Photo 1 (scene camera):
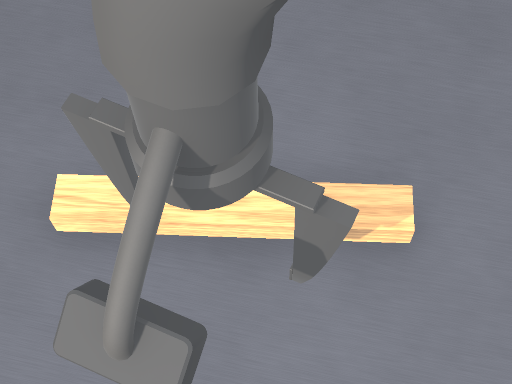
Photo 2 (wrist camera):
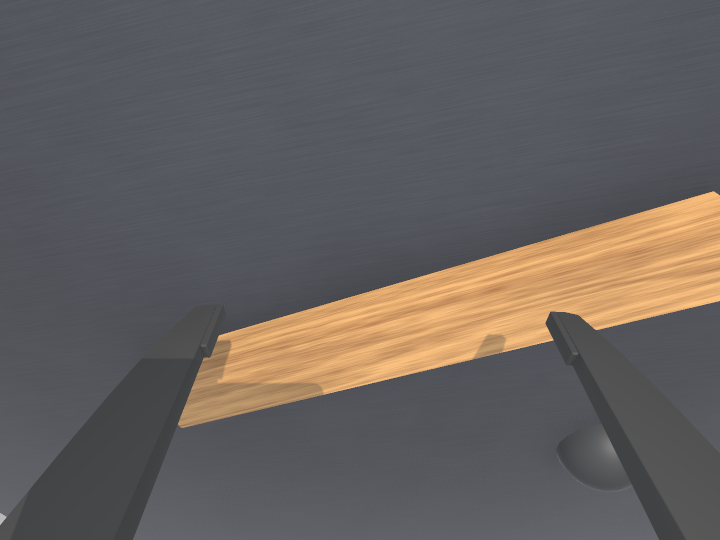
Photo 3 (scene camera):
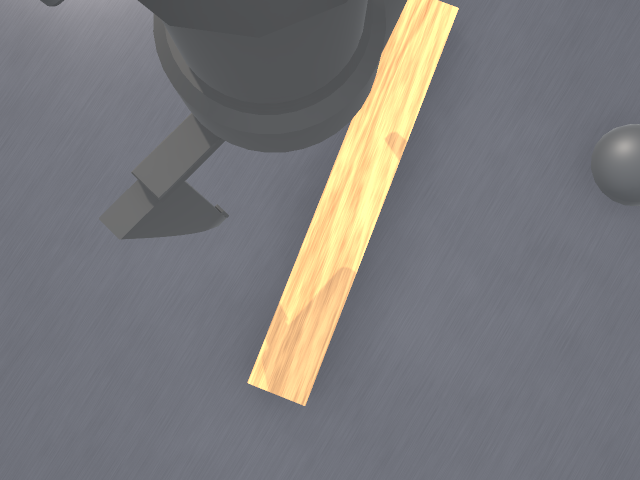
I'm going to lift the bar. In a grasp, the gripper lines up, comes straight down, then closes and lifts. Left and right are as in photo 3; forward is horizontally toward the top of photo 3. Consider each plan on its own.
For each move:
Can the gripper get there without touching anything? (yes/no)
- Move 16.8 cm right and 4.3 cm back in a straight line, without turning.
yes
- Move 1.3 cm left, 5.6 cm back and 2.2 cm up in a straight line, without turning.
yes
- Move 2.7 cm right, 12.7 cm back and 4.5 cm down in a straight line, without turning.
no
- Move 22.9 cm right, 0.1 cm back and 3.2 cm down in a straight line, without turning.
yes
